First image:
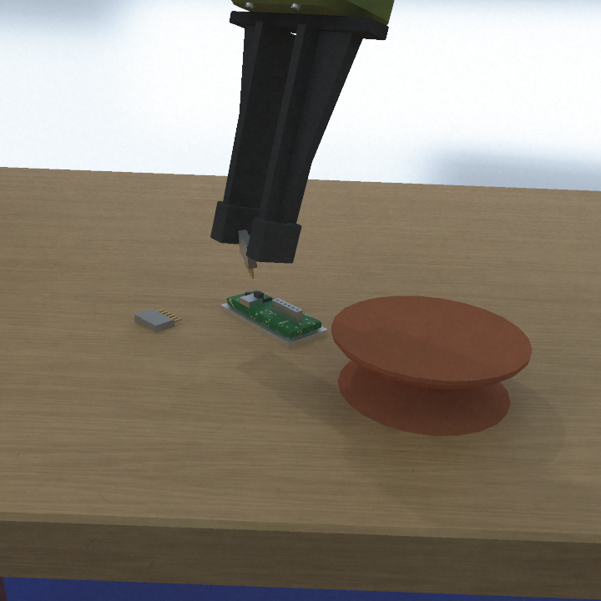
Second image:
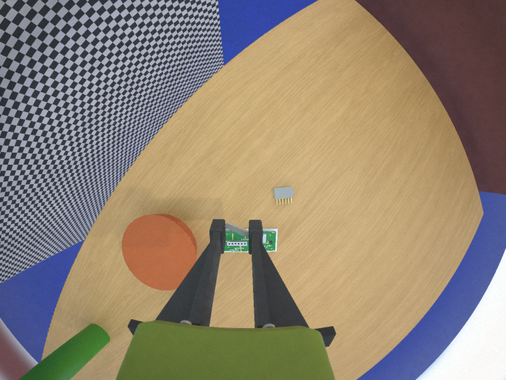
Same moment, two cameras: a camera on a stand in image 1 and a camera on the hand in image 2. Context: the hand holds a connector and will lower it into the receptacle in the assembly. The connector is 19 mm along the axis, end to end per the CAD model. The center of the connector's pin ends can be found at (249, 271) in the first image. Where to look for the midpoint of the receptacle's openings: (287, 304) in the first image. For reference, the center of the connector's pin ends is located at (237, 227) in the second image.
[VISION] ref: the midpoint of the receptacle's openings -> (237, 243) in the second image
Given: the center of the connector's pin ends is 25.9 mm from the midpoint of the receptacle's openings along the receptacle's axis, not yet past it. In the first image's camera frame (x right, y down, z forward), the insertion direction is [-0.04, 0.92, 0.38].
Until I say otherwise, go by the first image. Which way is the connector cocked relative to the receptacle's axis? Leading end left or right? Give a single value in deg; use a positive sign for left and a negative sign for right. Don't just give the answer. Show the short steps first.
Leading end at (249, 271)
10 mm back along its center line: (247, 254)
If it were straight, that would be at (249, 253)
The difference has a component of 1.3 px left
At about 1.92 px/mm, that's 1.3 / 1.92 = 0.7 mm
Its back end leans asin(0.7 / 10) = 4° that way, so its leading end points right
Answer: -4
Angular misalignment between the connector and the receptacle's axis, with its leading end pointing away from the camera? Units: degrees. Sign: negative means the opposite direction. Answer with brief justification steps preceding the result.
Leading end at (249, 271)
10 mm back along its center line: (247, 254)
If it were straight, that would be at (249, 253)
The difference has a component of 0.7 px towards the camera
At about 0.59 px/mm, that's 0.7 / 0.59 = 1.2 mm
Its back end leans asin(1.2 / 10) = 7° that way, so its leading end points away from the camera
Answer: 7
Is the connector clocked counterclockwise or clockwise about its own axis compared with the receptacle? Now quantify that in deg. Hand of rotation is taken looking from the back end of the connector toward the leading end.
24° clockwise
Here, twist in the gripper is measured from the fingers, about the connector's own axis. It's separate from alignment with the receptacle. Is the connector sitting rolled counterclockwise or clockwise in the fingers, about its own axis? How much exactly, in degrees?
24° clockwise
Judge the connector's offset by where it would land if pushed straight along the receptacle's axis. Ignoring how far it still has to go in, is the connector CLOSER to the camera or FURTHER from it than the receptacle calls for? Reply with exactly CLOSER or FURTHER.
CLOSER
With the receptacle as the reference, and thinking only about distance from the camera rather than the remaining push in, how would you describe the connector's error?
Closer to the camera than the target
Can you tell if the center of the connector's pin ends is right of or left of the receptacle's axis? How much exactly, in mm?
21.1 mm left
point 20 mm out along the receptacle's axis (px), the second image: (237, 250)
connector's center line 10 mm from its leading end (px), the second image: (237, 228)
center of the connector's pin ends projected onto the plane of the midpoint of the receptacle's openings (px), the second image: (237, 220)
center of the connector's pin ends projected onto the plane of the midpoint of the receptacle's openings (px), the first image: (249, 315)
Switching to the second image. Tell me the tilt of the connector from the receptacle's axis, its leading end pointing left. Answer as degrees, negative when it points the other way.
-2
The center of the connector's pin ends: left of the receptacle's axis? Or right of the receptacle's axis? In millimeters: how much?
0.8 mm right
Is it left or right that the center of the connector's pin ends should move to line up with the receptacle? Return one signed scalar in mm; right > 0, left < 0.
-0.8
